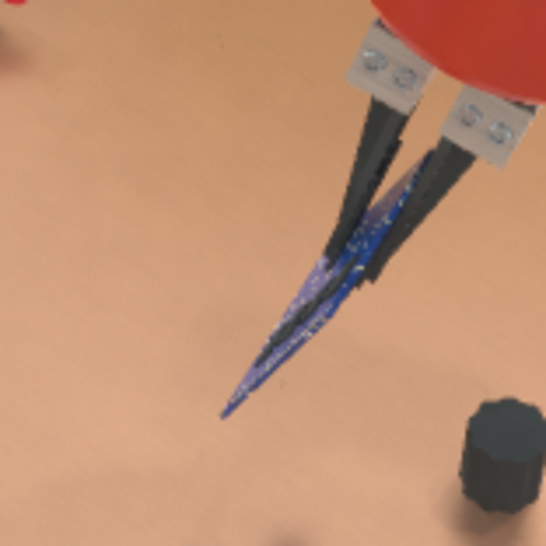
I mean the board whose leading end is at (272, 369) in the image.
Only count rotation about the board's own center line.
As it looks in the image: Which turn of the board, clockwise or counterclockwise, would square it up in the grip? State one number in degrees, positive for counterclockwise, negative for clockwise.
11.1
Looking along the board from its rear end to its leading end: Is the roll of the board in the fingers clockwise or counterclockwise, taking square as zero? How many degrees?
Counterclockwise, 11.1 degrees
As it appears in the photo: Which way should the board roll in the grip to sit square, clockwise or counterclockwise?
Counterclockwise
